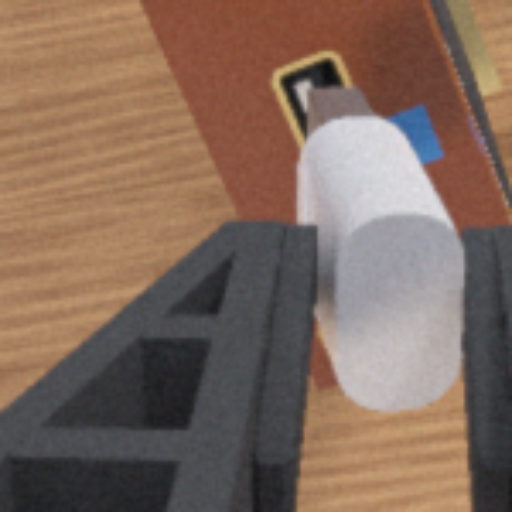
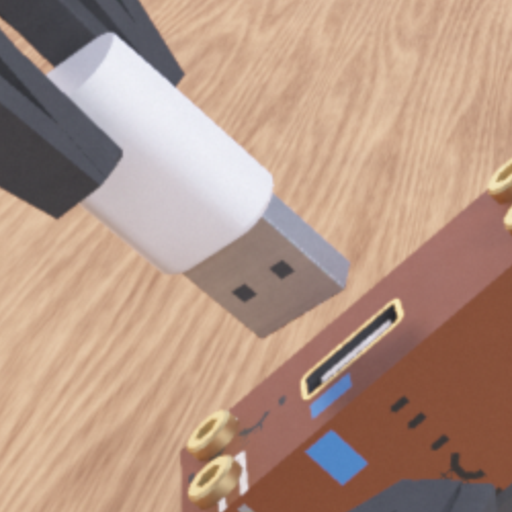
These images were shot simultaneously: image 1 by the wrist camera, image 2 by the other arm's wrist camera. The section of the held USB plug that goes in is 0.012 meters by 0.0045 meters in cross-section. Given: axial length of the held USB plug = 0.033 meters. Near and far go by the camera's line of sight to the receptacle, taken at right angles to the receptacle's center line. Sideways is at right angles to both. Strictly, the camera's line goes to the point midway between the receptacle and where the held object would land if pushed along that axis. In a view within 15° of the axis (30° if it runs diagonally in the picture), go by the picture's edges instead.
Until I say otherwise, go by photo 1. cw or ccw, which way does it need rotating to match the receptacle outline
ccw
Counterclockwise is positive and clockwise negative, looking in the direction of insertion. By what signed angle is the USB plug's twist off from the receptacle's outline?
-22.1°
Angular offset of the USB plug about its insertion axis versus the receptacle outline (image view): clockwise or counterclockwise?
clockwise
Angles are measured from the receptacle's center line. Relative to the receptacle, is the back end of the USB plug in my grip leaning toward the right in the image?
Yes
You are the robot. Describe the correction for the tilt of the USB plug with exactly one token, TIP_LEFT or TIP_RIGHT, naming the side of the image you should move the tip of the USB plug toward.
TIP_RIGHT
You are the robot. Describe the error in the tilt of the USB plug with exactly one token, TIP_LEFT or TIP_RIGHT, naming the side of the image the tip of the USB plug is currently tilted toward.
TIP_LEFT
